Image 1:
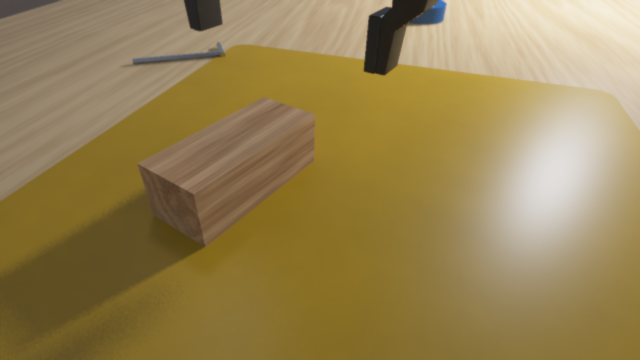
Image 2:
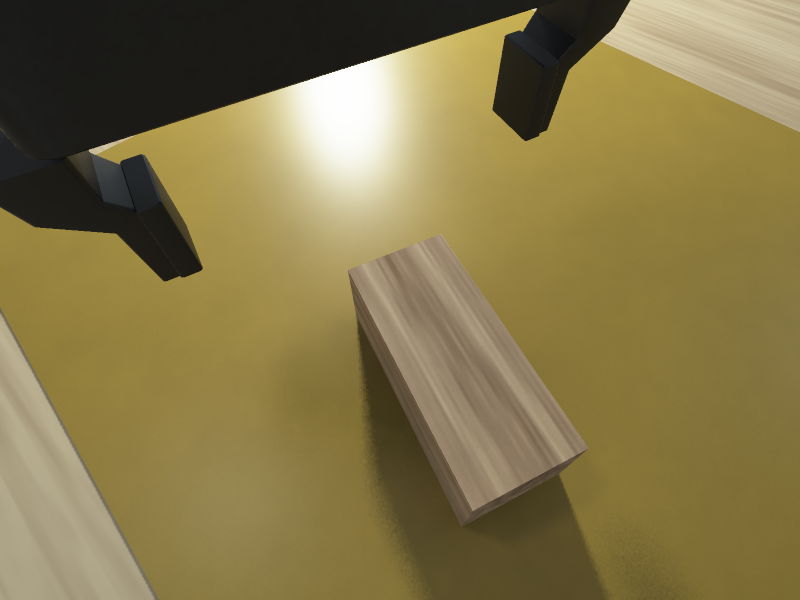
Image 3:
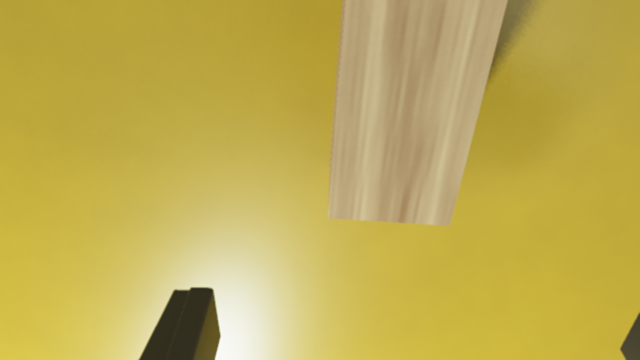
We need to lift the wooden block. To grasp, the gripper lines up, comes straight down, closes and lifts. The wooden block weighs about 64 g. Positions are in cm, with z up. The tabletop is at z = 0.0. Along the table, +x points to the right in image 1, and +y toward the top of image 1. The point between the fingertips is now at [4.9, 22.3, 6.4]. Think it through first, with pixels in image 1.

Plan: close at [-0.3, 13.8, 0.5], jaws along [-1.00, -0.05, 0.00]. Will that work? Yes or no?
Open fingertips: [47, 230] and [279, 226]
Their height above the table: 0.5 cm
Way in: clear.
The fingers overlap it by 2.7 cm from their tips.
They meet a corner or a slope.
That's too steep for friction to hold.
Answer: No
